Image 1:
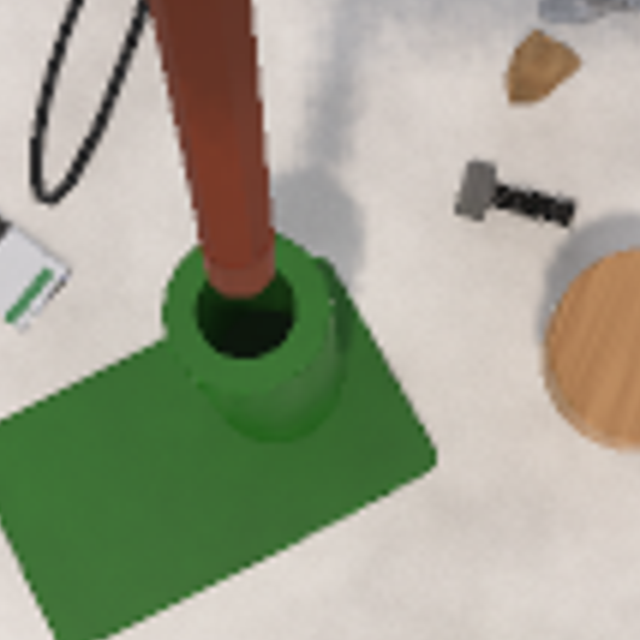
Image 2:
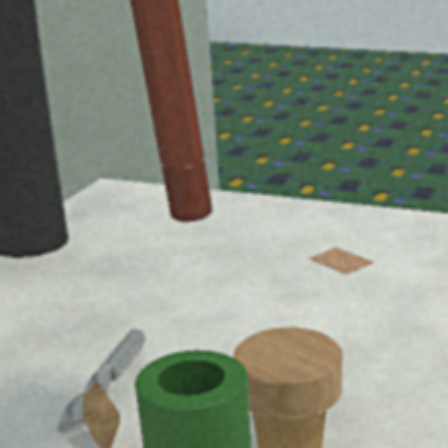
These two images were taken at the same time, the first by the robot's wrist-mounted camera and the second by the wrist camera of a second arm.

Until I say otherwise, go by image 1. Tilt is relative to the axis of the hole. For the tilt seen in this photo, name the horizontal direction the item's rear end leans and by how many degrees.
Right, 3°

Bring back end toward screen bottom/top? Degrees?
Toward screen bottom, 7°

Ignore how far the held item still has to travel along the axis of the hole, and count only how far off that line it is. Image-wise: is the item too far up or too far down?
Too far down

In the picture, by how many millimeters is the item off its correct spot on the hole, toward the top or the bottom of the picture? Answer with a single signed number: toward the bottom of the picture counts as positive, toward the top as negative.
+2.8 mm

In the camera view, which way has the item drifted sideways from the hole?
To the right
